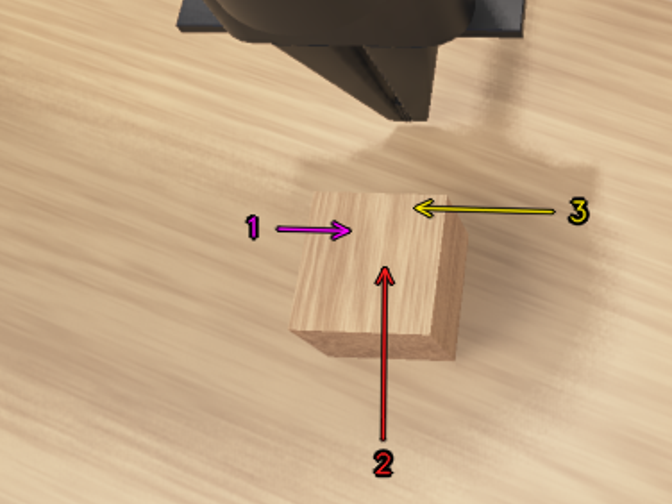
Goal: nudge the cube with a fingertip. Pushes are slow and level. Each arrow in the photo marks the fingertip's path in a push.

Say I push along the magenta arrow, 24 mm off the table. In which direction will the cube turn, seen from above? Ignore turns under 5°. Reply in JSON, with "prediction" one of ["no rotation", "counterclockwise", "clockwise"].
{"prediction": "clockwise"}
